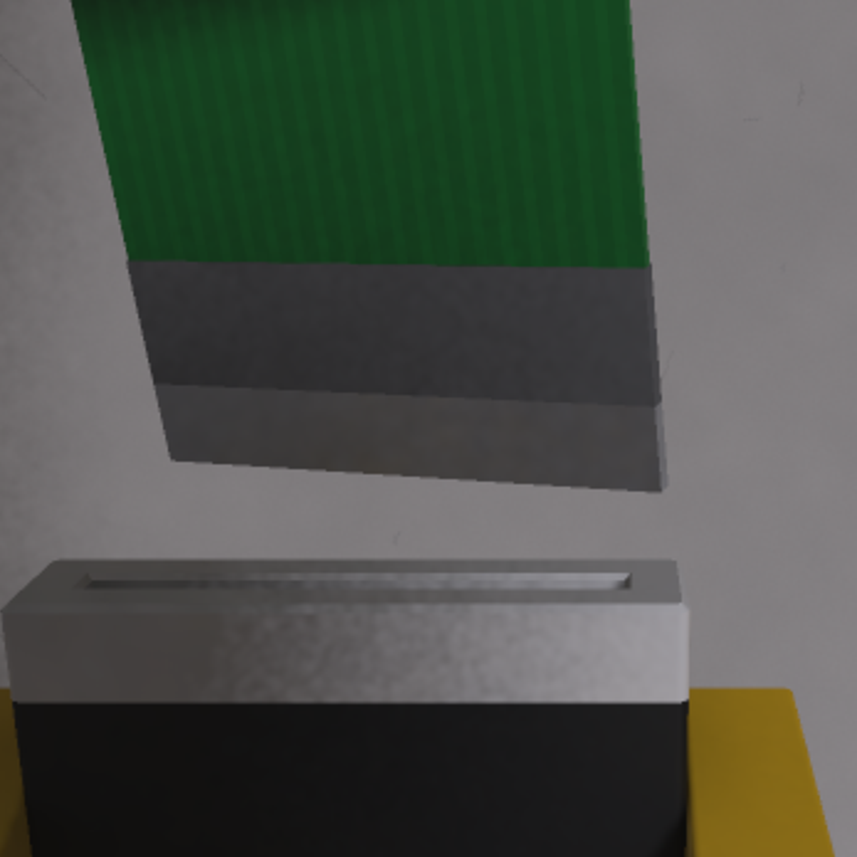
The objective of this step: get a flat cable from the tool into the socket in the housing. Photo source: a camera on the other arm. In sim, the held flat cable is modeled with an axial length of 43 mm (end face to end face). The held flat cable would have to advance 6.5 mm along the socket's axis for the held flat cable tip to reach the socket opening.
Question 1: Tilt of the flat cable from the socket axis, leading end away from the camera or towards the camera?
Away
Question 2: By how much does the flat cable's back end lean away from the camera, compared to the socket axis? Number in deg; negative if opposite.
-8
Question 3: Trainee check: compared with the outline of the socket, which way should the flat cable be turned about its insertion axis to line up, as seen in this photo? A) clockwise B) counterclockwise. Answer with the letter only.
B
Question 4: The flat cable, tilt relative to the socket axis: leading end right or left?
Right
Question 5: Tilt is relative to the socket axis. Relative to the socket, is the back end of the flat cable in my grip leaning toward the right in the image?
No
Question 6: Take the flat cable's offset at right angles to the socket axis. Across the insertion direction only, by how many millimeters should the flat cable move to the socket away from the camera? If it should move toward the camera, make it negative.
+4 mm
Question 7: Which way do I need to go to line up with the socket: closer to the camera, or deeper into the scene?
Deeper into the scene.
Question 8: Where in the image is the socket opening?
(355, 580)
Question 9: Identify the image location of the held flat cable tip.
(406, 472)
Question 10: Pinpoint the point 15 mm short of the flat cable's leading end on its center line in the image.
(356, 147)
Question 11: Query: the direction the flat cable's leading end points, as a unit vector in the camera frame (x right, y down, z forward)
[0.09, 0.87, 0.48]
